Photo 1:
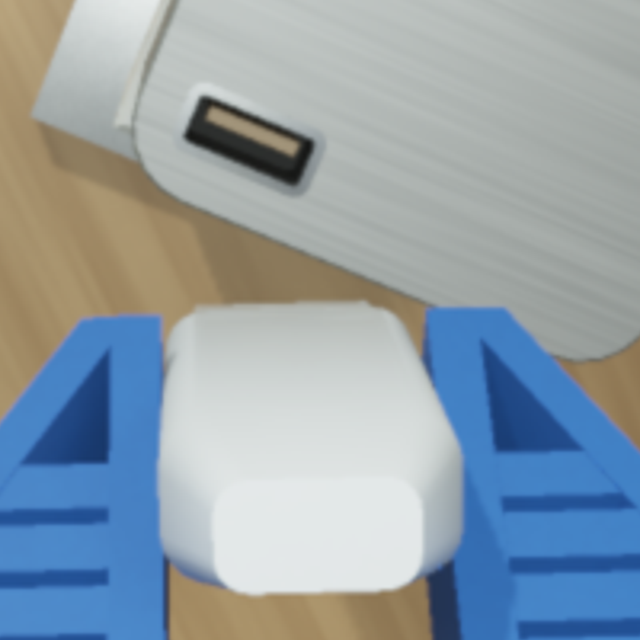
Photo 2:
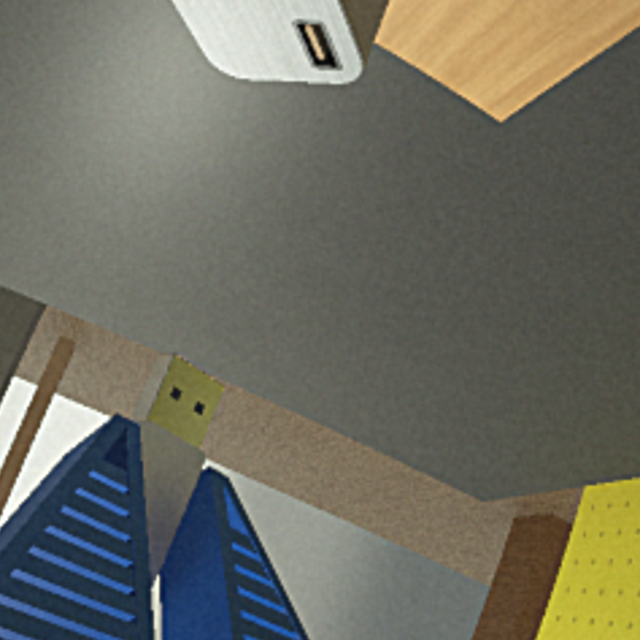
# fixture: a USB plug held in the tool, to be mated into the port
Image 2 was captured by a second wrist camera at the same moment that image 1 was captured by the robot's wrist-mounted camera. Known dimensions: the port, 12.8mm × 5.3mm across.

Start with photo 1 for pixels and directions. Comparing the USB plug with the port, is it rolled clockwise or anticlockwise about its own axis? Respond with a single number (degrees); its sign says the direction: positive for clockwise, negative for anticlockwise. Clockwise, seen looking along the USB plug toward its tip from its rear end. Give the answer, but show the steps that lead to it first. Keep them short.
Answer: Across its tip, its midline runs from (193, 337) to (369, 332)
Matched to the port, that would run from (200, 301) to (361, 368)
So it's rolled about 24° anticlockwise
Final answer: -24

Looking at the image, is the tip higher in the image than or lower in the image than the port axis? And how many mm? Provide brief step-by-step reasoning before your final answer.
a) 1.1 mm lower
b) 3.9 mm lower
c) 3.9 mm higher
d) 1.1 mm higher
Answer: Tip at (281, 335), port at (249, 140)
Gap along the axis ≈ 75.1 mm
Pushed straight in, it lands at (252, 179)
Its miss has a component of 38.5 px toward the bottom of the picture
Scale that way ≈ 9.89 px/mm
Offset = 38.5 / 9.89 = 3.9 mm
Final answer: b

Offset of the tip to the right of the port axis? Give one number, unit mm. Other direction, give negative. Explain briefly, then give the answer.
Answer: Tip at (281, 335), port at (249, 140)
Gap along the axis ≈ 75.1 mm
Pushed straight in, it lands at (252, 179)
Its miss has a component of 3.5 px to the right
Scale that way ≈ 9.89 px/mm
Offset = 3.5 / 9.89 = 0.4 mm
Final answer: 0.4
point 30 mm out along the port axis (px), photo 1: (257, 183)
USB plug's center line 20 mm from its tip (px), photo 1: (294, 405)
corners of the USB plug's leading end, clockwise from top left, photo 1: (192, 305), (368, 300), (369, 365), (194, 369)
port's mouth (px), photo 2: (317, 45)
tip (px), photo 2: (192, 369)
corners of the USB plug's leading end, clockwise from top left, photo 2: (158, 352), (174, 352), (225, 386), (209, 385)
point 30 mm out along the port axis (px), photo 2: (270, 157)
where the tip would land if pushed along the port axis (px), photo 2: (330, 39)
